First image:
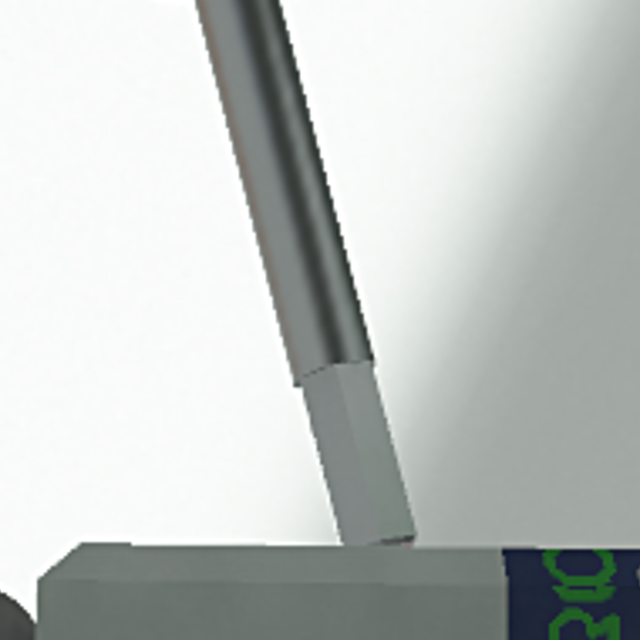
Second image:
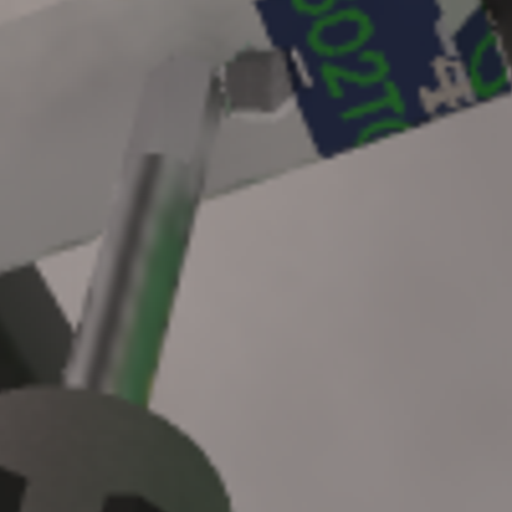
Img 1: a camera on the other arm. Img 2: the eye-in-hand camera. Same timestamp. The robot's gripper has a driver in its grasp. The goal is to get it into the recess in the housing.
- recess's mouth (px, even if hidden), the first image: [458, 560]
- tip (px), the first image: [381, 552]
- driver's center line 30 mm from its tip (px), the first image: [243, 26]
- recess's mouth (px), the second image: [262, 83]
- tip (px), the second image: [187, 82]
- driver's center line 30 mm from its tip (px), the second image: [98, 418]
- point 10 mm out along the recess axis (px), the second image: [286, 187]
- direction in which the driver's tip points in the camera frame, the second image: [0.22, -0.59, 0.77]
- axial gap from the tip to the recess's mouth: 1 mm
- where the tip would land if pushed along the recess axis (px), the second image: [185, 76]
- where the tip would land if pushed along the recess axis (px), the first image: [381, 564]
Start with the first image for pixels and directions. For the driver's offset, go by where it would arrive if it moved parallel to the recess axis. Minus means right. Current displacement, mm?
4 mm
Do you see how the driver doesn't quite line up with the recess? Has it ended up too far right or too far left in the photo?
It's ended up too far left.
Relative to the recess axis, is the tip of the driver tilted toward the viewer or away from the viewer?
toward
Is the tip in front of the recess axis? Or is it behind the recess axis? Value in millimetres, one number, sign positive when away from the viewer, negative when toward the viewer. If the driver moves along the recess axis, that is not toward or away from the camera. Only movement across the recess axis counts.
+2
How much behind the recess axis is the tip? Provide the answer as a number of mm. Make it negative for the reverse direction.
+2
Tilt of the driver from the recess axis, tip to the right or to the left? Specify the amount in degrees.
right, 15°
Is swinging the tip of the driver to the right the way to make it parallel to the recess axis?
no
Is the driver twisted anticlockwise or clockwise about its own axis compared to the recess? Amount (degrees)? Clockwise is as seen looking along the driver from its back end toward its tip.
clockwise, 4°
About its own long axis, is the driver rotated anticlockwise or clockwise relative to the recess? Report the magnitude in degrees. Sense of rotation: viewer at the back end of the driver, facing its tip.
clockwise, 4°
